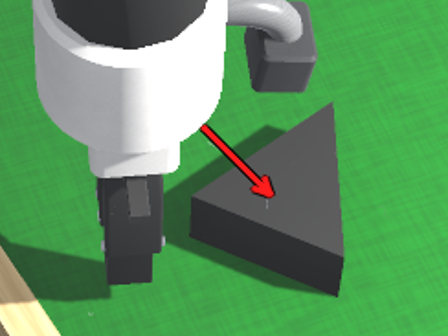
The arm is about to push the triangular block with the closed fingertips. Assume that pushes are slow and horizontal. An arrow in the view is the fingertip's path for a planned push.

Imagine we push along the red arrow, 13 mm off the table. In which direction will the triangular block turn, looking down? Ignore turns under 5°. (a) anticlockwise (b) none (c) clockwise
b
